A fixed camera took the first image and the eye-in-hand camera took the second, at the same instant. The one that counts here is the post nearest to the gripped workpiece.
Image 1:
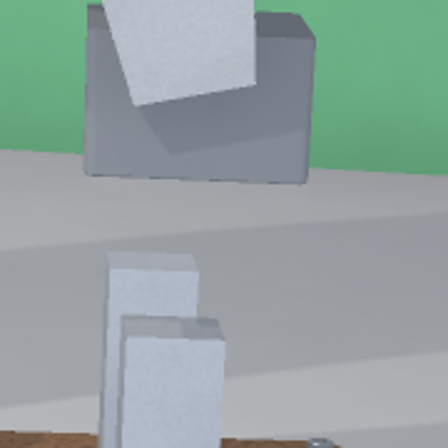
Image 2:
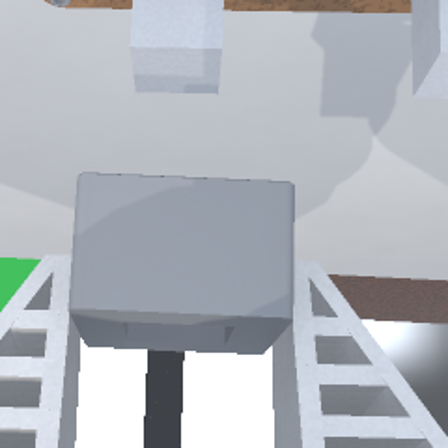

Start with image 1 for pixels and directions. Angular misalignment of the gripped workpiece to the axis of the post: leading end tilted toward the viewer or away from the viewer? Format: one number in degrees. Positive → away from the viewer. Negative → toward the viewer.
0
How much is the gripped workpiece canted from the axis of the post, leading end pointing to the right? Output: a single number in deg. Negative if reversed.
1
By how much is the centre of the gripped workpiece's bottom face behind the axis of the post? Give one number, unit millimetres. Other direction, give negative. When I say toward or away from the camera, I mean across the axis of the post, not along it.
2.0
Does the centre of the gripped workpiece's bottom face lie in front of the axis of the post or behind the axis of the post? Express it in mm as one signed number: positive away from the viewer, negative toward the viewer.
2.0
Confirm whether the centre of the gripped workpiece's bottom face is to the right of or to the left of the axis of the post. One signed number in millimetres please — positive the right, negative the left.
1.6
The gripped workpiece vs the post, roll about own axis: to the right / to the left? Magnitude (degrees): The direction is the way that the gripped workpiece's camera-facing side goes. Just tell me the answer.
2 deg left
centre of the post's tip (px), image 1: (172, 327)
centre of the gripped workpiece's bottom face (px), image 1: (192, 161)
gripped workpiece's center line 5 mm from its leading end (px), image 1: (193, 128)
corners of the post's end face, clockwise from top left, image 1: (121, 314), (217, 318), (225, 340), (126, 336)
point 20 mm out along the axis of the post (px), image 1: (179, 196)
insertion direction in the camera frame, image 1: [-0.06, 0.93, 0.36]
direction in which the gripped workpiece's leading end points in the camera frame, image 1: [-0.05, 0.93, 0.36]
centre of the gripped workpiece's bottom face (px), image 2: (182, 213)
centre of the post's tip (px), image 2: (176, 71)
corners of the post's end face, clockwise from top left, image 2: (130, 47), (222, 48), (218, 93), (135, 92)
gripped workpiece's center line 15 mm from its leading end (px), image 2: (178, 300)
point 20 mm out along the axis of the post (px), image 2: (172, 181)
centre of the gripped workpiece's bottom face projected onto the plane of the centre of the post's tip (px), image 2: (187, 77)
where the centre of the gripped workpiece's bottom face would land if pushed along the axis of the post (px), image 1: (183, 324)
